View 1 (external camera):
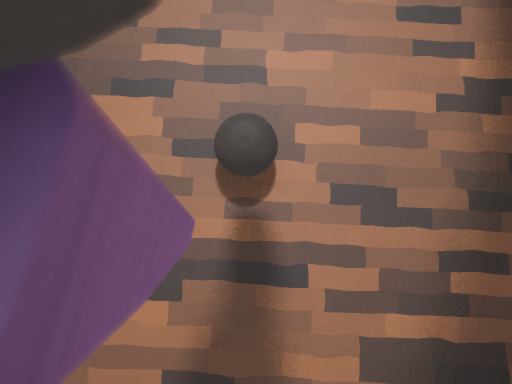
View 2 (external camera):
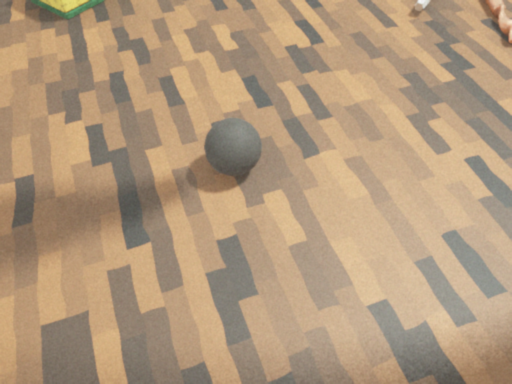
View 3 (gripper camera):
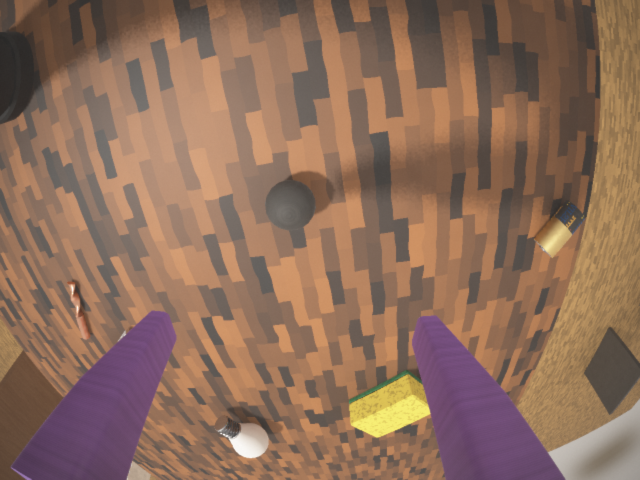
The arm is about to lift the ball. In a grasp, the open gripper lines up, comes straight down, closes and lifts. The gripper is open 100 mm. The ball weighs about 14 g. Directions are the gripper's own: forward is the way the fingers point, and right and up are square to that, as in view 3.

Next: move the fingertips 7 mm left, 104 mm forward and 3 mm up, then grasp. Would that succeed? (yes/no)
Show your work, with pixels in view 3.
Open fingertips: (218, 216) and (365, 216)
Their height above the table: 31 mm
Way in: clear.
The fingers overlap it by 4 mm from their tips.
They meet a corner or a slope.
That's too steep for friction to hold.
Answer: no
